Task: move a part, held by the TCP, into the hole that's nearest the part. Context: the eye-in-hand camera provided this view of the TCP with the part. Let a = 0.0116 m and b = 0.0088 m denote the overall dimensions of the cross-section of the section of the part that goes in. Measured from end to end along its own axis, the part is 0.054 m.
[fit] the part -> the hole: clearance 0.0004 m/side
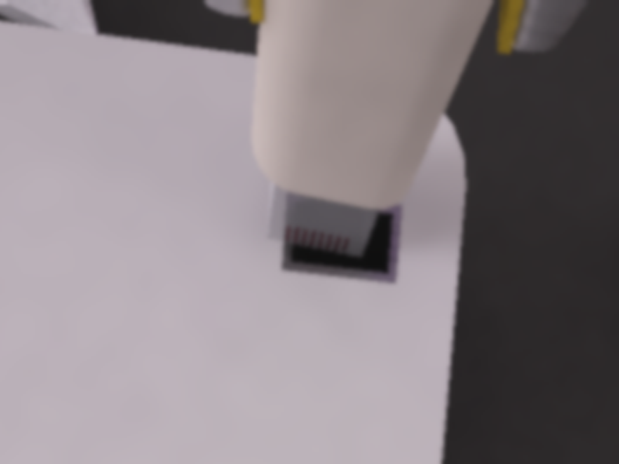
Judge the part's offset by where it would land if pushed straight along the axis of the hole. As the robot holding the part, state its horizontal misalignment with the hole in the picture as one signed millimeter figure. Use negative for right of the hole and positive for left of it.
+3.2 mm
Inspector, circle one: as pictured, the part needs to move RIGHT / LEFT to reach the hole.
Right
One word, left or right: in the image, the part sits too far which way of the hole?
left
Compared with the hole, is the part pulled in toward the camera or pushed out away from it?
Pushed out
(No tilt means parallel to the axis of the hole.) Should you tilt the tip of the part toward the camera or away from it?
toward
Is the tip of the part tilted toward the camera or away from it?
away
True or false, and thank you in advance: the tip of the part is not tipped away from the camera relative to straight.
False
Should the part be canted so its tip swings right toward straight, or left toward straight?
Right
